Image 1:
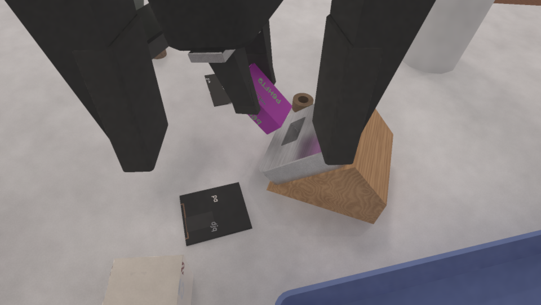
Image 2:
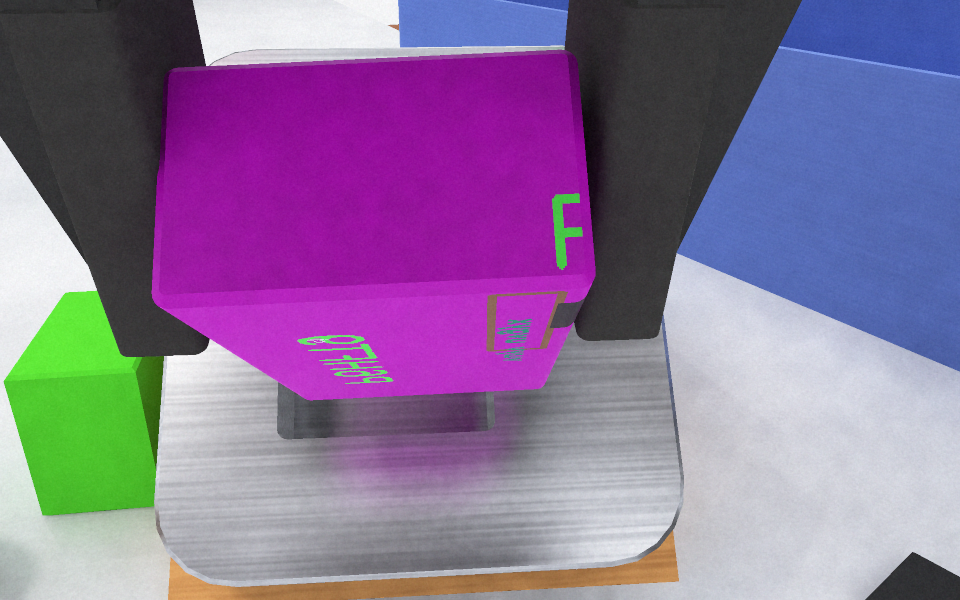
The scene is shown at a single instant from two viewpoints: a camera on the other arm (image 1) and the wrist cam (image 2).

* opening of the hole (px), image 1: [293, 131]
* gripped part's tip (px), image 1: [280, 120]
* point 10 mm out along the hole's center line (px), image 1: [286, 122]
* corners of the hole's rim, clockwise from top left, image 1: [290, 123], [306, 116], [296, 140], [280, 146]
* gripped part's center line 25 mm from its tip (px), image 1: [258, 97]
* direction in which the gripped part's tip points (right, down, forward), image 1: [0.66, 0.67, 0.32]
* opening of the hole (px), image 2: [386, 370]
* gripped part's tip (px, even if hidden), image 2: [421, 324]
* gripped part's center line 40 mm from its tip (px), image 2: [382, 204]
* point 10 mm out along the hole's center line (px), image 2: [381, 351]
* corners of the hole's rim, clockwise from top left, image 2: [279, 312], [488, 305], [495, 430], [276, 439]
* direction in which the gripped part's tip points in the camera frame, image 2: [0.01, 0.24, 0.97]
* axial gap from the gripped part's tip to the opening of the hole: 16.9 mm
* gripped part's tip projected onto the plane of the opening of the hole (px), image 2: [423, 359]
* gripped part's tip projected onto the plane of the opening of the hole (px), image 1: [292, 134]

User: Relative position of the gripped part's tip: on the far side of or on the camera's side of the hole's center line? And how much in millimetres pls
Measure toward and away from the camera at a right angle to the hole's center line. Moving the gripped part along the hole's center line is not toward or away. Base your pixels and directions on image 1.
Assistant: camera's side, 4.7 mm

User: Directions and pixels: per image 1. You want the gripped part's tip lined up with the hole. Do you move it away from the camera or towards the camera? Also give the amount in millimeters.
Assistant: away, 4.7 mm

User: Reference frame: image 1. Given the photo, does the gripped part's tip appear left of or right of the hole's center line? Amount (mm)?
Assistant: left, 2.3 mm

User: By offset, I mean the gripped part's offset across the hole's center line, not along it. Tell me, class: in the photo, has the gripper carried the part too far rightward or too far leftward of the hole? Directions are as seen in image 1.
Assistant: It has carried it too far leftward.

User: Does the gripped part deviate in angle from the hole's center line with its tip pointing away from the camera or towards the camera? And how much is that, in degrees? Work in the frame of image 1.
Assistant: towards, 5°

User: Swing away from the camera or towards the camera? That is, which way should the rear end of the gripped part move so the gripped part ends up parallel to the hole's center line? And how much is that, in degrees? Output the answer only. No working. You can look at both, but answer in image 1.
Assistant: towards, 5°

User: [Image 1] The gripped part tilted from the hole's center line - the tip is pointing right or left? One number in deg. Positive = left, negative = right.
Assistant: -1
